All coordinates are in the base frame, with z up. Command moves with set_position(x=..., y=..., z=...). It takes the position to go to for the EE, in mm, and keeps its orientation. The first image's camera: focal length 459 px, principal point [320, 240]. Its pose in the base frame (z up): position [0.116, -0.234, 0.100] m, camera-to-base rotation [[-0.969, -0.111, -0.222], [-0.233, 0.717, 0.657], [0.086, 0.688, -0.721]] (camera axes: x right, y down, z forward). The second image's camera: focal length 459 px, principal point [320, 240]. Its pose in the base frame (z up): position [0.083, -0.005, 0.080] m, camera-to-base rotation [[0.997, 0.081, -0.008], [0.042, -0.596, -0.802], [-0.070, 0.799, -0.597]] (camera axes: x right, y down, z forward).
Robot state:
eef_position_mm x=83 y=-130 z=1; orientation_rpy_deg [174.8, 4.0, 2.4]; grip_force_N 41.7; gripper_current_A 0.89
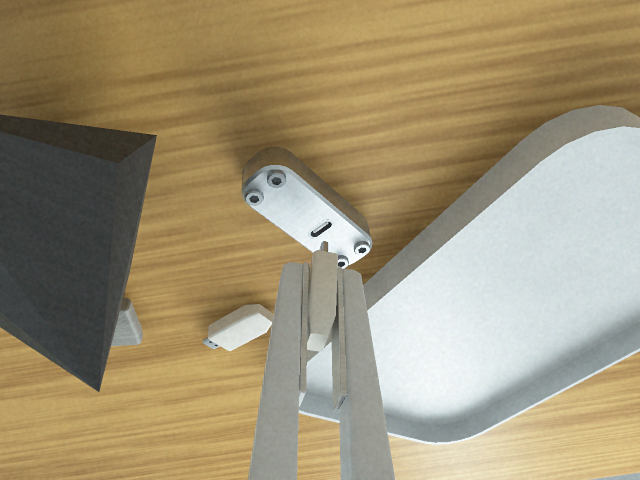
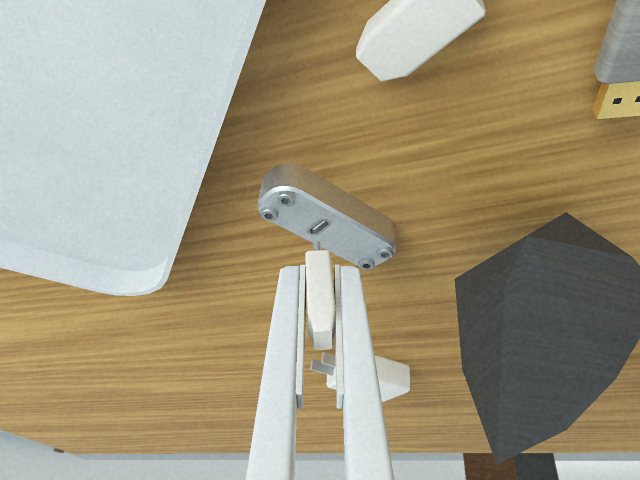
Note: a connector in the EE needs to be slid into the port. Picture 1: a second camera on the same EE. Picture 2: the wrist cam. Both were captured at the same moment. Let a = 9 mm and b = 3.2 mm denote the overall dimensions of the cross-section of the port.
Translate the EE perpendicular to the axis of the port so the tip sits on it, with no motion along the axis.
set_position(x=83, y=-130, z=1)
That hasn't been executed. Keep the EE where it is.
set_position(x=83, y=-130, z=1)
